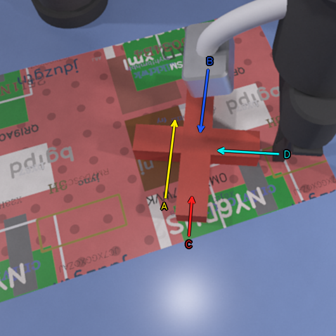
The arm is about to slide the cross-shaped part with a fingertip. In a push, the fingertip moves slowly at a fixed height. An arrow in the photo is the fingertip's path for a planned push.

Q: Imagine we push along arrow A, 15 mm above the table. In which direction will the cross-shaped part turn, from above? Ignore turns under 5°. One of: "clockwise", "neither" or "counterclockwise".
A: clockwise
